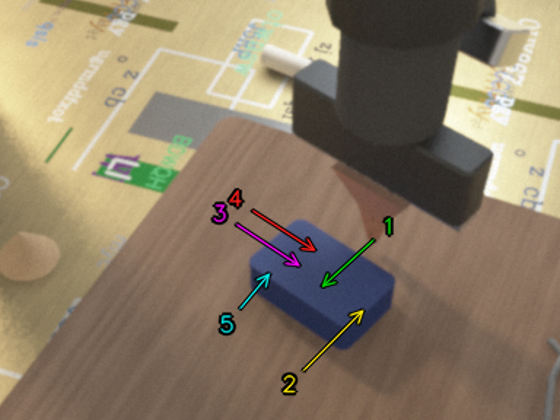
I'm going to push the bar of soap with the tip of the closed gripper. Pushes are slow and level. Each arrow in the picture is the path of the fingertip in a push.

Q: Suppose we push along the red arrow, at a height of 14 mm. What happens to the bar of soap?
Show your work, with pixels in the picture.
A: The push goes from (252, 210) to (314, 250).
In the picture, it goes mostly right.
The center of mass is at (321, 282).
The push's line passes above the center of mass.
Pushing right, above the center of mass, turns it clockwise.
Answer: It slides, and turns clockwise by about 10° (seen from above).
